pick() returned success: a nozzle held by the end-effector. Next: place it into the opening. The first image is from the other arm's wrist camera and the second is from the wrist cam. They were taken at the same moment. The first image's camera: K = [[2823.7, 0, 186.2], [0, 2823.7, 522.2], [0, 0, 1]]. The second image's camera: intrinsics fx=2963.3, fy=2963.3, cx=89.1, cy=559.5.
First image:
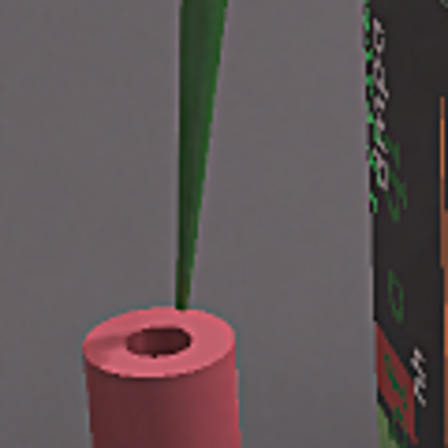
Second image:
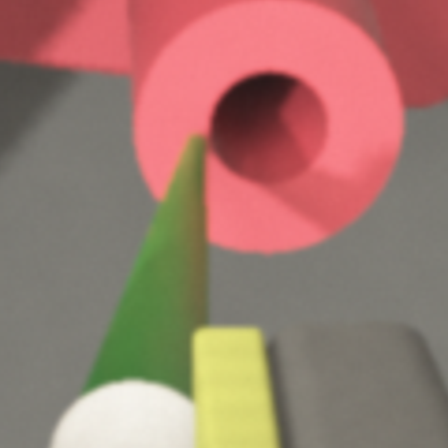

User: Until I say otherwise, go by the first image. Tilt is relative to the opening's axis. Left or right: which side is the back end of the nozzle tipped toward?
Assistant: Right
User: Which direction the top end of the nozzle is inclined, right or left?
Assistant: It is inclined to the right.
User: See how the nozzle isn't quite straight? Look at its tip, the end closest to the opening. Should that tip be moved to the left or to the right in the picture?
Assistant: Right
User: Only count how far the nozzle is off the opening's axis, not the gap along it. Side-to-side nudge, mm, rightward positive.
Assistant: -2.6 mm
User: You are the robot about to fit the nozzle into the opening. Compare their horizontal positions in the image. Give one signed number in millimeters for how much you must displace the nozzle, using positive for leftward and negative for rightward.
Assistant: +2.6 mm
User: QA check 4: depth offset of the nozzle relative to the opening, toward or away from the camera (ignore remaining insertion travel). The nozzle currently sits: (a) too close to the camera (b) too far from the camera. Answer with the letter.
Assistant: b
